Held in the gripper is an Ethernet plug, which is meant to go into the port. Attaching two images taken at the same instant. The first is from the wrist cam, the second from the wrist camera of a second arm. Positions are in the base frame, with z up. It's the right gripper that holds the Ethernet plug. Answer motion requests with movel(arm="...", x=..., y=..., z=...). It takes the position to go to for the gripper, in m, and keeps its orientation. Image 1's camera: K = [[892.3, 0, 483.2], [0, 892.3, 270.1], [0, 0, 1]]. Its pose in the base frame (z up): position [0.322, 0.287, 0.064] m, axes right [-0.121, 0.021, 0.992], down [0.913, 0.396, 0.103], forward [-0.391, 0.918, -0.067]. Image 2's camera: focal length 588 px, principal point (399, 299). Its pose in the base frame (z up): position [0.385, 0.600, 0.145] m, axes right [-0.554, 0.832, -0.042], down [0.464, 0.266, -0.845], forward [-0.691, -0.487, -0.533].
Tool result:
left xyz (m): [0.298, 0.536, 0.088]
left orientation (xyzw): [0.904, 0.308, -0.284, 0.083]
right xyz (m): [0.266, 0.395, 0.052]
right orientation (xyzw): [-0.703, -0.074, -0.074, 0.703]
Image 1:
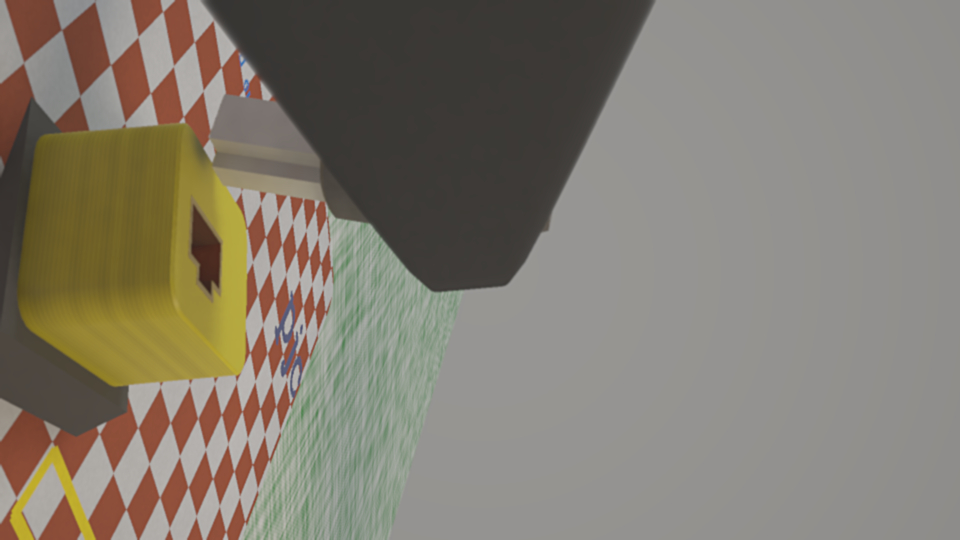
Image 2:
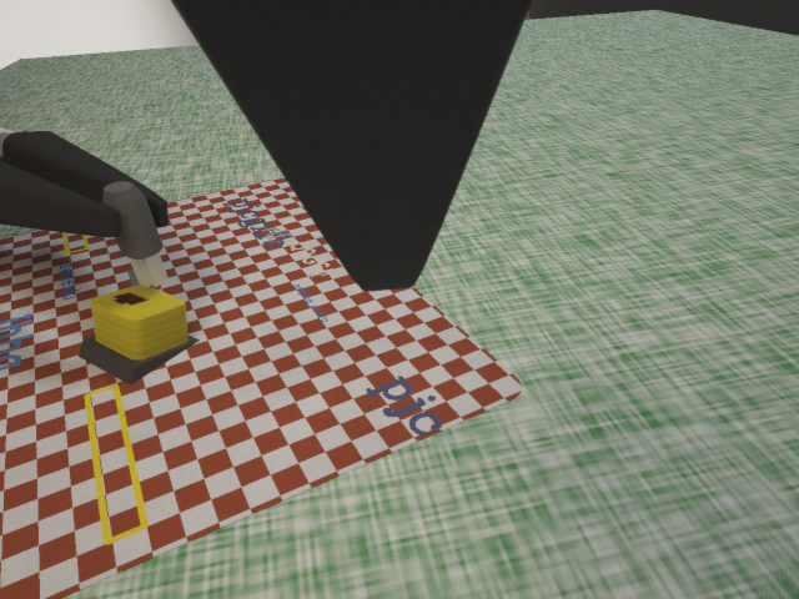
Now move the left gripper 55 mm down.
movel(arm="left", x=0.298, y=0.536, z=0.033)
